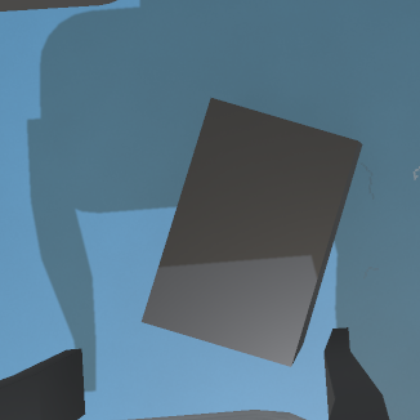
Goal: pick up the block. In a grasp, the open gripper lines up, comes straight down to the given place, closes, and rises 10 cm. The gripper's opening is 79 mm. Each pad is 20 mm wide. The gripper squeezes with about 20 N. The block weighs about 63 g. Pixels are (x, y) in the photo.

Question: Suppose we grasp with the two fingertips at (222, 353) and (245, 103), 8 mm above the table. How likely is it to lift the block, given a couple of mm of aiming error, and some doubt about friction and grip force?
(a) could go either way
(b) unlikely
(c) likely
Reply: a
